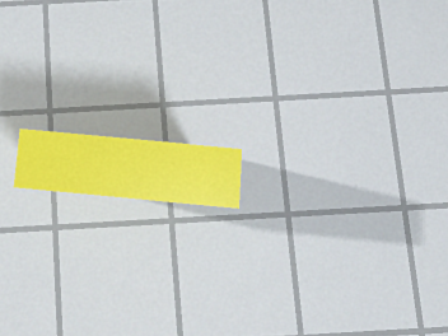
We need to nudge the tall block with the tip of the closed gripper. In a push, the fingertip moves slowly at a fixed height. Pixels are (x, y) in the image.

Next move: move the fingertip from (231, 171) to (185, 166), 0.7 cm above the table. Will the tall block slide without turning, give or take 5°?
Yes
